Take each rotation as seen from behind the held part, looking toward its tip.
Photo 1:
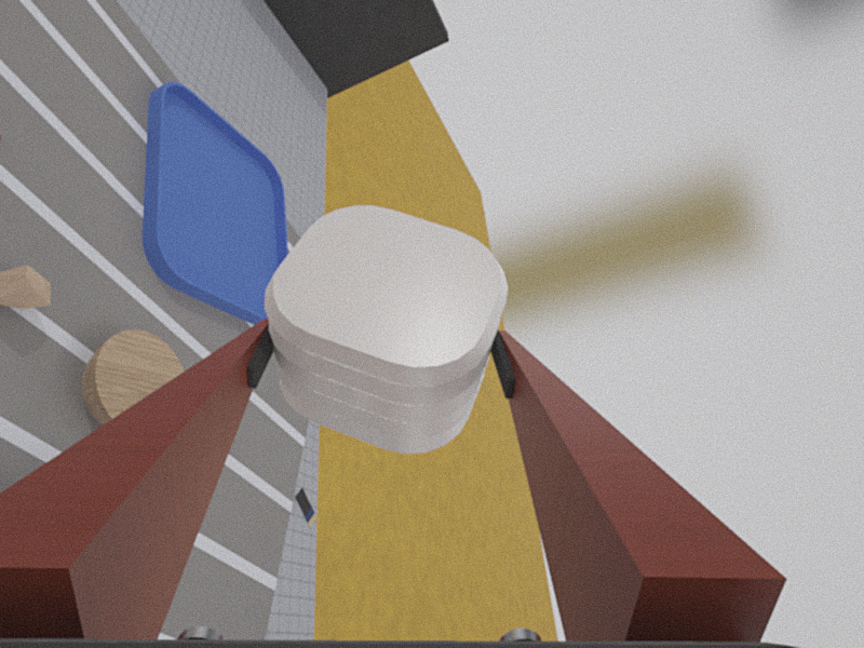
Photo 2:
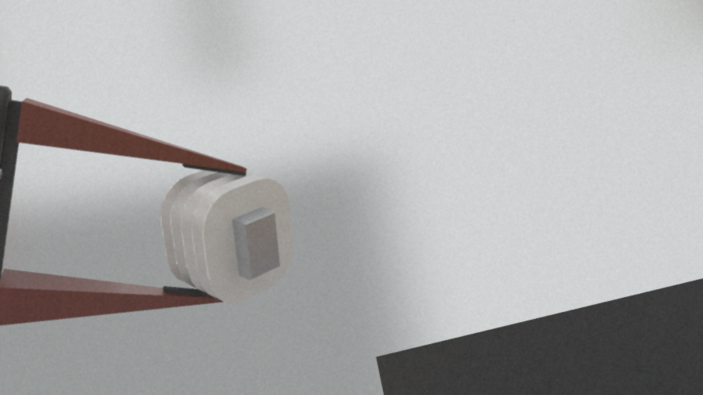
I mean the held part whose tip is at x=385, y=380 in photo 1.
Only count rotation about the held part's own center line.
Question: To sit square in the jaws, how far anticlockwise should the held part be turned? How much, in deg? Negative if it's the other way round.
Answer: +20
